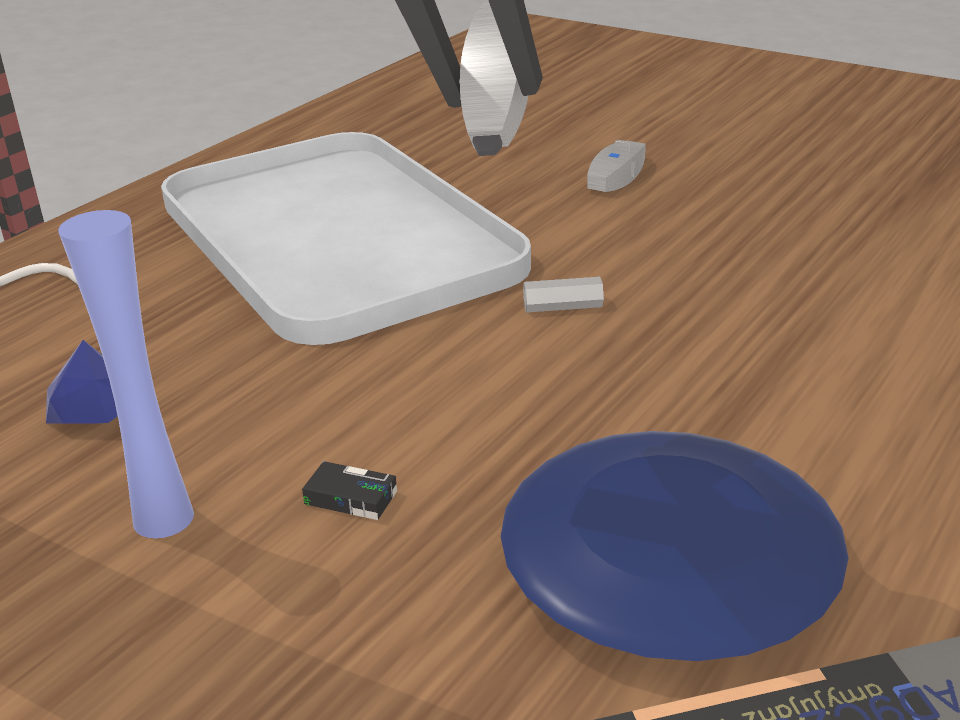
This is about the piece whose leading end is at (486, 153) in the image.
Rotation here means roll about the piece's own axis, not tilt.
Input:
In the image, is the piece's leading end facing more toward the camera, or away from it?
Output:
toward

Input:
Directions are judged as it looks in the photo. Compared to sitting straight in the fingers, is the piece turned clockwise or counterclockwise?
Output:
clockwise

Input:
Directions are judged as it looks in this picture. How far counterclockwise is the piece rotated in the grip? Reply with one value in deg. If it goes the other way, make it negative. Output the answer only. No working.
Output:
-9

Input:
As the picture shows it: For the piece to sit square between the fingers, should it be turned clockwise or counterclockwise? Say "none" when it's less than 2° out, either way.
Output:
counterclockwise
